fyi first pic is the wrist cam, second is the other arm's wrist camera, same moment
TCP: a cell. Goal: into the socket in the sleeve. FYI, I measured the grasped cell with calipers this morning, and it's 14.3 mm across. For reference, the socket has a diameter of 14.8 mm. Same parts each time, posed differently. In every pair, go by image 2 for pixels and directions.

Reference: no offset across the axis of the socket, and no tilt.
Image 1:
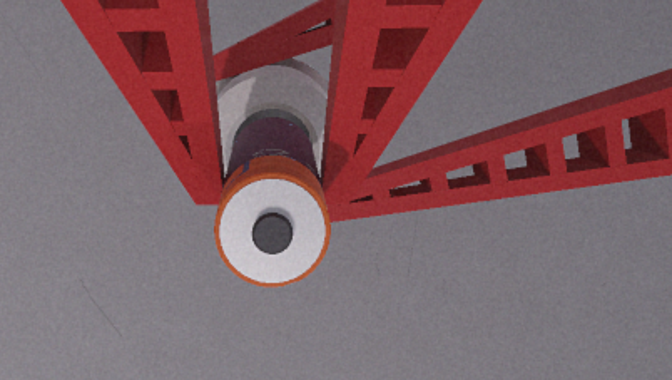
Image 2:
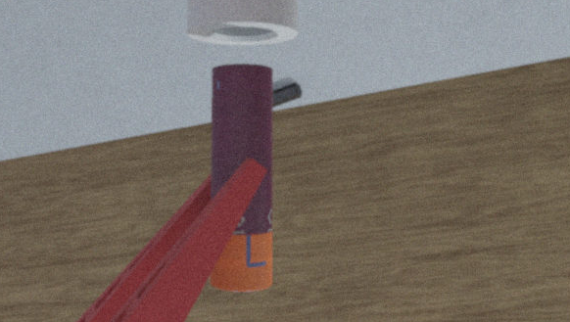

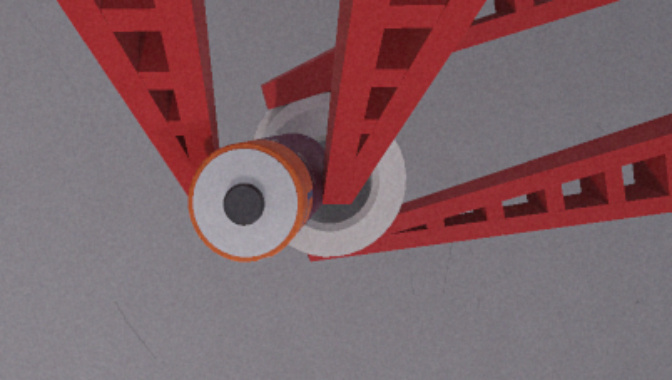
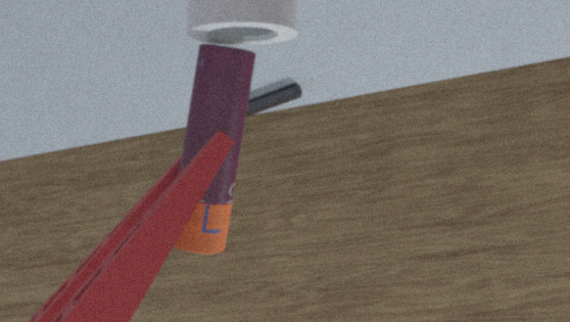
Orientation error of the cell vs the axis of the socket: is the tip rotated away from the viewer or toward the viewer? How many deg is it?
toward, 6°
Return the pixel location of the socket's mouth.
(242, 34)
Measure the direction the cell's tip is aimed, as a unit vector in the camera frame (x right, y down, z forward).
[0.16, -0.99, -0.02]
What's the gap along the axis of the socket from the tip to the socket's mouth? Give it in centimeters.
0.21 cm

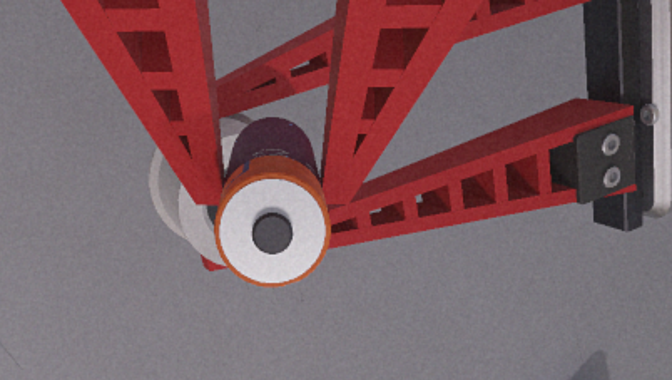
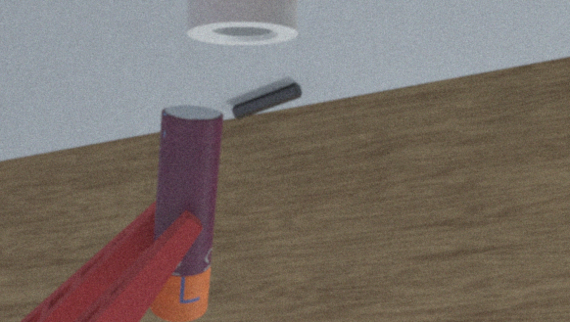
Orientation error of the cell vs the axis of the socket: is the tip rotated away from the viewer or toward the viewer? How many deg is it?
toward, 17°
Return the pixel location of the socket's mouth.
(242, 34)
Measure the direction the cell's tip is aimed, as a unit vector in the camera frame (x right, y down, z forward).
[0.09, -0.97, -0.21]
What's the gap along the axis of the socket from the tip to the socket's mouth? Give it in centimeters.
1.86 cm
